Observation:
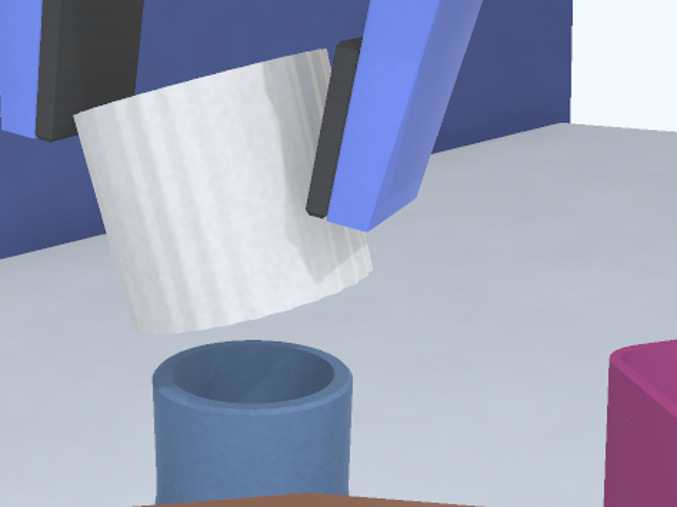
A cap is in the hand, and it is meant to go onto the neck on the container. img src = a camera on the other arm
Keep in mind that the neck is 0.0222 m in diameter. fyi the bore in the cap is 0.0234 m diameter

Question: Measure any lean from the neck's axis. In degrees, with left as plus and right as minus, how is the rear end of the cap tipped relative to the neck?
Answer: +14°
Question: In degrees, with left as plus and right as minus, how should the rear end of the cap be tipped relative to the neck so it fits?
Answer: -14°
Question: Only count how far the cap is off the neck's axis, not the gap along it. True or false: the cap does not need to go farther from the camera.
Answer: True
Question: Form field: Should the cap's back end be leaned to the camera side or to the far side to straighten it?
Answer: The back end should be leaned 7° to the camera side.
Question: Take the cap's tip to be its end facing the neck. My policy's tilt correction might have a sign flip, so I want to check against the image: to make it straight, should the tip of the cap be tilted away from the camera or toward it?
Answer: The tip should be tilted away from the camera.
